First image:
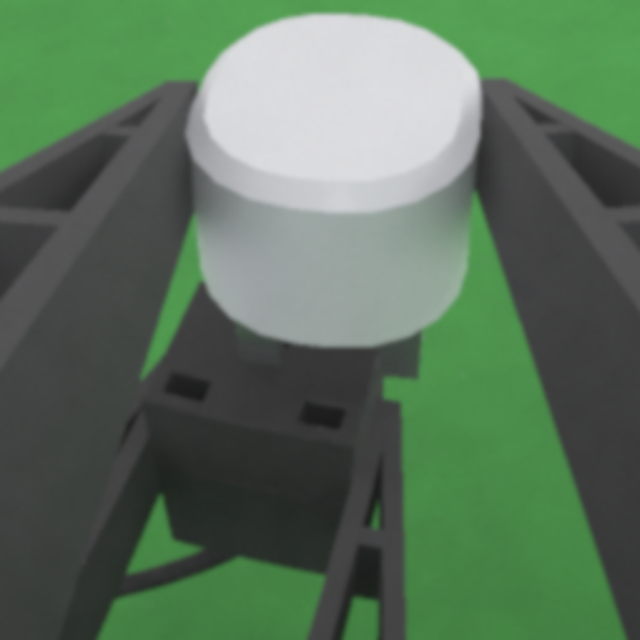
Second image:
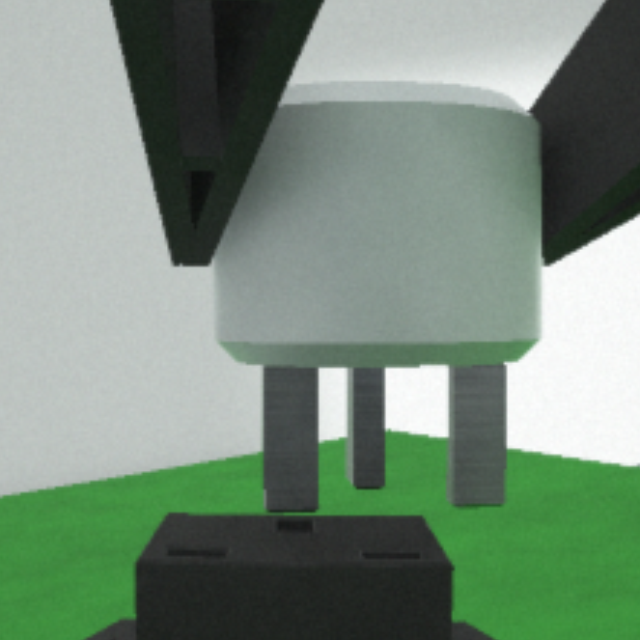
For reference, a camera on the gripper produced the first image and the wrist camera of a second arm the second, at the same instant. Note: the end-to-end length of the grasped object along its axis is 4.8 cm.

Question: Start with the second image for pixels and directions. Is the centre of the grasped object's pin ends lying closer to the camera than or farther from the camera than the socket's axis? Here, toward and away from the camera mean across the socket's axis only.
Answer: farther
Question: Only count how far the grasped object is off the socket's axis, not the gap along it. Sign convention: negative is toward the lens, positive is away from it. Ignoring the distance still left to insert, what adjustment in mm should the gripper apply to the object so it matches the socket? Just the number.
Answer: -7.9
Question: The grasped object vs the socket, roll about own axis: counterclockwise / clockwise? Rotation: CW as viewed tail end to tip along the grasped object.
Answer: counterclockwise
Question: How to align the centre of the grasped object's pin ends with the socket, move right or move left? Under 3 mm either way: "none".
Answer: left
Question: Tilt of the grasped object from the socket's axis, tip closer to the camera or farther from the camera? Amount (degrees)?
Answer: 0 deg
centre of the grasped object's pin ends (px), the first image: (338, 320)
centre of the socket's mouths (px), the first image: (269, 357)
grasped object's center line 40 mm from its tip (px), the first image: (337, 134)
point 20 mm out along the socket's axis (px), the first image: (265, 275)
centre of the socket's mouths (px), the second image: (294, 536)
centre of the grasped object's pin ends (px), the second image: (373, 494)
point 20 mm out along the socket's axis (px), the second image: (296, 368)
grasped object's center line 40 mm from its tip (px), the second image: (371, 174)
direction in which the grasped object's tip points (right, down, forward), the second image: [0.01, 1.00, 0.04]
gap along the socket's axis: 3.8 mm
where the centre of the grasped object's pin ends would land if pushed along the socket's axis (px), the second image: (372, 524)
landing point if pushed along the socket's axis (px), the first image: (338, 335)
